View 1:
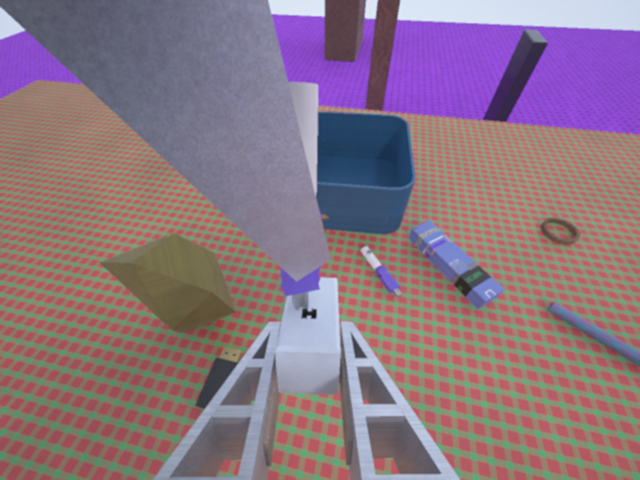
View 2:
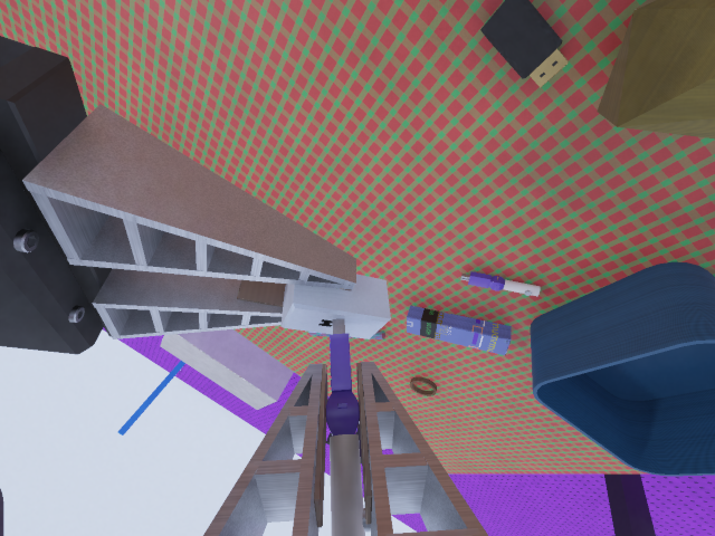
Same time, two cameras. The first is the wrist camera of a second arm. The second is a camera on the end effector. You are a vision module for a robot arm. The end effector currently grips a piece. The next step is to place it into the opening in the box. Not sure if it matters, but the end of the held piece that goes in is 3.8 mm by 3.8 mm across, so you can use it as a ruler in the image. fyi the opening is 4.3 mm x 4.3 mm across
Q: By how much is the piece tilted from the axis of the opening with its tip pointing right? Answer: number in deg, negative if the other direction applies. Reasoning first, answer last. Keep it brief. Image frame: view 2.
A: Tip at (338, 321)
30 mm back along its center line: (343, 426)
If it were straight, that would be at (340, 426)
The difference has a component of 3.5 px right
At about 3.86 px/mm, that's 3.5 / 3.86 = 0.9 mm
Its rear end leans asin(0.9 / 30) = 2° that way, so its tip points left
Answer: -2
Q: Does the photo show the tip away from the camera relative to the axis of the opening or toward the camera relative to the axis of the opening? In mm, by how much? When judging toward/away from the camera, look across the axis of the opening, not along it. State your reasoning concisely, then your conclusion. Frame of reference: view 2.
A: View 2: tip at (338, 321), opening at (326, 323)
View 1: tip at (300, 305), opening at (309, 313)
Let g be the gap along the axis, d the offset away from view 2's camera, and s the offset to the right in view 2
s ≈ 3.8 mm
In view 2 it looks -0.6 mm out along the axis: 0.9 g + 0.44 d - 0.01 s = -0.6
In view 1 it looks -2.6 mm across the axis (right is positive): 0.96 d - 0.27 s = -2.6
Solving: g = 0.2 mm, d = -1.6 mm
Answer: 1.6 mm toward
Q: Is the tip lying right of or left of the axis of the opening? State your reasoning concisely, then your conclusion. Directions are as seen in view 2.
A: Tip at (338, 321), opening at (326, 323)
Gap along the axis ≈ 0.2 mm
Pushed straight in, it lands at (338, 320)
Its miss has a component of 12.0 px right
Scale that way ≈ 3.16 px/mm
Offset = 12.0 / 3.16 = 3.8 mm
Answer: right
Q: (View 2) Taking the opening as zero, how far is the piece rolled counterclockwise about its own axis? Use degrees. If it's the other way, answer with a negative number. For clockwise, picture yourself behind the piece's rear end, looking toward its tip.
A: 22
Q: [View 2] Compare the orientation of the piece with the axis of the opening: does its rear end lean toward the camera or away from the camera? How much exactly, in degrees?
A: 1° away
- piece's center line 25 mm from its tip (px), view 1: (299, 225)
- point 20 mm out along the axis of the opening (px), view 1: (309, 250)
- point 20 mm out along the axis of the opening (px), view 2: (325, 388)
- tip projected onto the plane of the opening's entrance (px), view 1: (300, 306)
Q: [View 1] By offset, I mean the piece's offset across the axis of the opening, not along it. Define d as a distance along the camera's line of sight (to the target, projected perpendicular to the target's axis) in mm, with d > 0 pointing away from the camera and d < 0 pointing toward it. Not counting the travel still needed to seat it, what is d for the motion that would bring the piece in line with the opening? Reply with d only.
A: -3.2
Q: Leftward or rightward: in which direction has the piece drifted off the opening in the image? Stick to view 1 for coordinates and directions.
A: Leftward
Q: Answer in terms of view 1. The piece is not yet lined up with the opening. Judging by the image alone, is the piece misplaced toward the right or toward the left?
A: Toward the left
